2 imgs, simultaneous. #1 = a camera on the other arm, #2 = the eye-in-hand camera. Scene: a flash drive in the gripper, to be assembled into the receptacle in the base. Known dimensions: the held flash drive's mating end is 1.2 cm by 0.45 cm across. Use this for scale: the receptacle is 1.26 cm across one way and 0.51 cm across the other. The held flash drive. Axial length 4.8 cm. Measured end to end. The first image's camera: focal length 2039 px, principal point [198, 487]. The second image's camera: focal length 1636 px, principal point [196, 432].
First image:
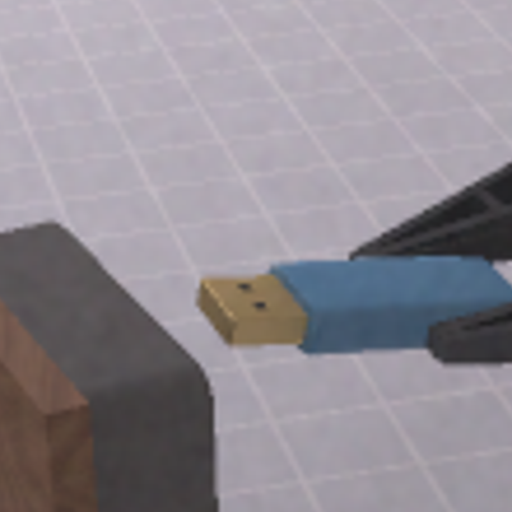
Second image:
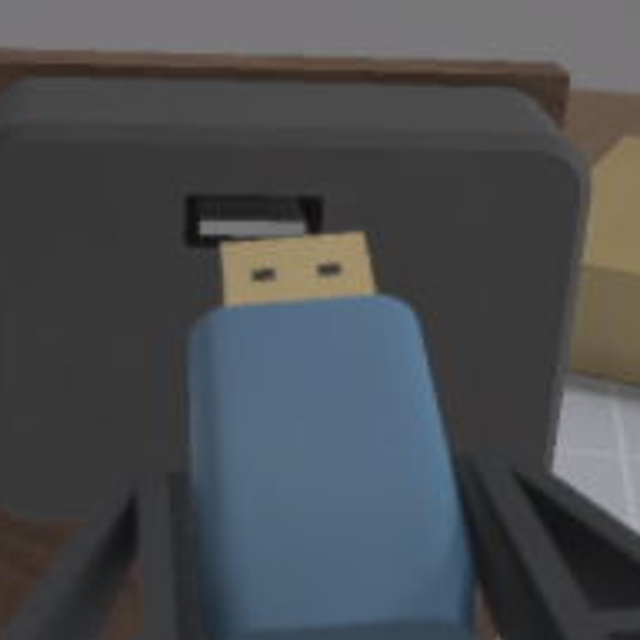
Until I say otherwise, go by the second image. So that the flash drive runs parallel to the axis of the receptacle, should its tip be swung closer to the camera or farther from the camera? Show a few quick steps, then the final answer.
If it were straight, the flash drive would be seen about 20° from end-on
It's seen about 31° from end-on
Its rear end leans 31 - 20 = 11° farther from the camera, so its tip points closer to the camera
Answer: Farther
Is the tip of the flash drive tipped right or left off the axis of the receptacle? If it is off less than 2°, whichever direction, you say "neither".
Right
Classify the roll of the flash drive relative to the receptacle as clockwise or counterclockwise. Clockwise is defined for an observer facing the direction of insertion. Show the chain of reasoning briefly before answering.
Across its tip, its midline runs from [221, 265] to [364, 254]
Matched to the receptacle, that would run from [221, 258] to [364, 261]
So it's rolled about 7° counterclockwise
Answer: Counterclockwise
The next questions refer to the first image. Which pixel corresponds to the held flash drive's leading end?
[214, 312]
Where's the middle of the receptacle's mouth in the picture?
[139, 346]
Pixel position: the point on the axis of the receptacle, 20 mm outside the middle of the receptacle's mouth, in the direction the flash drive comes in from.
[268, 313]
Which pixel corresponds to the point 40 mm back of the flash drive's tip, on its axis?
[454, 300]
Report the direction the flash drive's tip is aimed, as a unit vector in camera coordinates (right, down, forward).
[-0.90, 0.08, -0.42]
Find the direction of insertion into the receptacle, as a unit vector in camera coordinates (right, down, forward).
[-0.91, 0.26, -0.34]
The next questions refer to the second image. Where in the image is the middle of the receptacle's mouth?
[253, 222]
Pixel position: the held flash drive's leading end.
[293, 259]
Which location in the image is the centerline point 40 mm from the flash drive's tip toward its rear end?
[333, 582]
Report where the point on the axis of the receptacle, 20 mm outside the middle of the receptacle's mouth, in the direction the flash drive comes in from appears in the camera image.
[271, 301]
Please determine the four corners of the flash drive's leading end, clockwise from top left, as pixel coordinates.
[219, 242], [364, 230], [365, 277], [223, 288]
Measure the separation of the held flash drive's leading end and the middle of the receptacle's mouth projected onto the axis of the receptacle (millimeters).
12.6 mm
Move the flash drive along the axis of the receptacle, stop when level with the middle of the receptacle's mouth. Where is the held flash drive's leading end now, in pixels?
[279, 212]
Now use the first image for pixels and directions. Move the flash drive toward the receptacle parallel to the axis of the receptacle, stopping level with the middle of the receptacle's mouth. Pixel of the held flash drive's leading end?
[132, 333]
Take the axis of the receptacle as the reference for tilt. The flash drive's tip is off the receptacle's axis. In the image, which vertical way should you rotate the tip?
Down
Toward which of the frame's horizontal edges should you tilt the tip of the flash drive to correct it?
Toward the bottom edge
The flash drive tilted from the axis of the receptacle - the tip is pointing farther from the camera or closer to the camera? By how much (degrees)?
Closer, 5°
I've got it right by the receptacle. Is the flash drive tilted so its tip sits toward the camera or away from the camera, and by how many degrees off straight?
Tip toward the camera, 5°
